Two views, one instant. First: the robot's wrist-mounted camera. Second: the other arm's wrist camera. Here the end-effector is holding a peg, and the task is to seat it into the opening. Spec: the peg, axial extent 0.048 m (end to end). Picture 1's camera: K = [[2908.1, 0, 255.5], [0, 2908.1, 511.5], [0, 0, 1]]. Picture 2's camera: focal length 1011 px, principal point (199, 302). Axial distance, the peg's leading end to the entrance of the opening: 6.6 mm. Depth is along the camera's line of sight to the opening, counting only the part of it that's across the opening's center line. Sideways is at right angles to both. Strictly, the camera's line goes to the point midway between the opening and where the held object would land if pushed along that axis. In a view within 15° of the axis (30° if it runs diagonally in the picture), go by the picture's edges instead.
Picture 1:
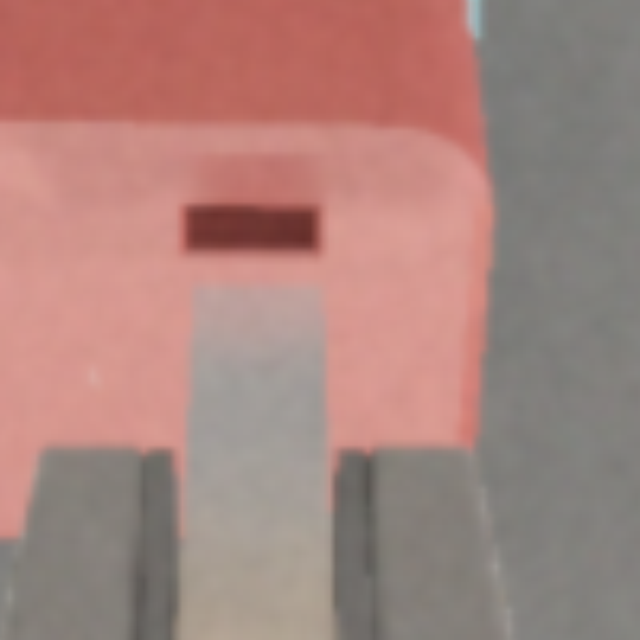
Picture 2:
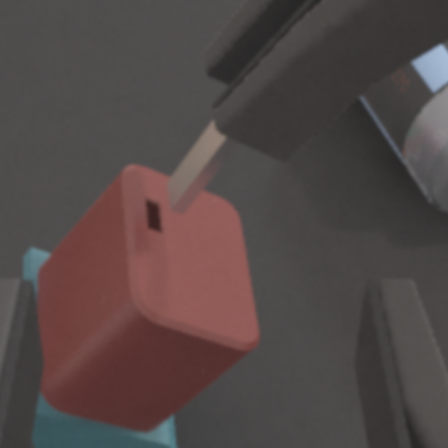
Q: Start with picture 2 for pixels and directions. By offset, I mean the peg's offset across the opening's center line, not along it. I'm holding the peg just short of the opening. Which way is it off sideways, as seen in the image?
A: Right.

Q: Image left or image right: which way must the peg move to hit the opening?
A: Image left

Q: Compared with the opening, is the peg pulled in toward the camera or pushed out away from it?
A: Pushed out

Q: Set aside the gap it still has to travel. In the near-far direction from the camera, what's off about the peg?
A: It's too far from the camera.

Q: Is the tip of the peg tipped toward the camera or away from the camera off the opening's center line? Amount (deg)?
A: away, 3°

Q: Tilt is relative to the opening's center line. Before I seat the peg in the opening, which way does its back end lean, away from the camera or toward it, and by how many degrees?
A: Toward the camera, by 3 degrees.
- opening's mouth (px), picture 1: (250, 232)
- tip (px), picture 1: (258, 306)
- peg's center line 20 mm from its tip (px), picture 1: (257, 471)
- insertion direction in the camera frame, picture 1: [0.00, -0.63, 0.77]
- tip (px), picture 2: (175, 198)
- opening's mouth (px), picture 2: (154, 215)
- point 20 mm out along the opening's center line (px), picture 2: (204, 162)
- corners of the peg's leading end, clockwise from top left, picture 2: (166, 182), (179, 186), (183, 214), (170, 210)
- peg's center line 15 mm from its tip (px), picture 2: (207, 156)
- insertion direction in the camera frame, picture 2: [-0.57, 0.53, 0.63]
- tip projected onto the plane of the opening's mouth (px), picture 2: (159, 215)
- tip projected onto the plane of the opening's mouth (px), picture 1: (258, 249)

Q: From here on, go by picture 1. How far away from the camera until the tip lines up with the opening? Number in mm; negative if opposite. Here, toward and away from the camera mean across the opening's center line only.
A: -1
